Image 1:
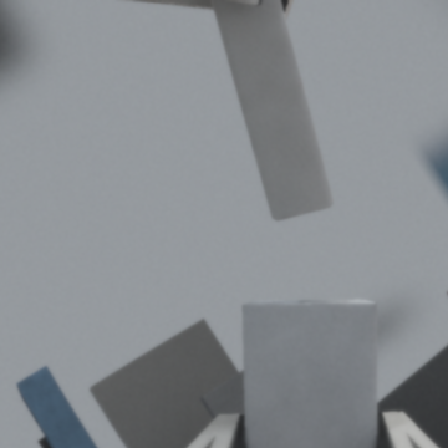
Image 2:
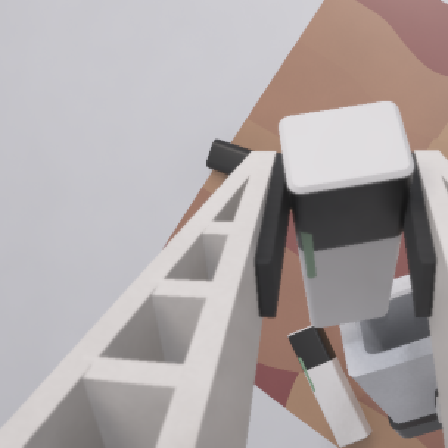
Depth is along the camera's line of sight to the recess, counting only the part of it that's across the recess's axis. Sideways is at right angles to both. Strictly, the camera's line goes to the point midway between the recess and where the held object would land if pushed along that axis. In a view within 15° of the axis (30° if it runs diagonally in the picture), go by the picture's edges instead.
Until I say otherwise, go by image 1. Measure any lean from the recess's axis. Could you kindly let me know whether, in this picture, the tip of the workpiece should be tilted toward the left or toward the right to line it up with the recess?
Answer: The tip should be tilted toward the left.
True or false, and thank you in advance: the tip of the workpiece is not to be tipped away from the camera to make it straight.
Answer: True
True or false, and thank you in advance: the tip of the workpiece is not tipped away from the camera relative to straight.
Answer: False
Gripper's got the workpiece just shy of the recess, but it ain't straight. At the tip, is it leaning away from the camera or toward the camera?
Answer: Away
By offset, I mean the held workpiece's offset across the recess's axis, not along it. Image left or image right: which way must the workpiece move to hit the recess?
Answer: Image right
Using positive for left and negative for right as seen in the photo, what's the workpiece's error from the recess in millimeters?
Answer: +1 mm
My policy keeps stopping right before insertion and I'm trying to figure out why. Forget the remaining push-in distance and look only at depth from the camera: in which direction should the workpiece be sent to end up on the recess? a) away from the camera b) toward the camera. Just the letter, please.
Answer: b
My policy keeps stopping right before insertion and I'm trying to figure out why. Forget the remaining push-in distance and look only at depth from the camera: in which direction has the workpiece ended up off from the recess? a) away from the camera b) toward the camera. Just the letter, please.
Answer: a
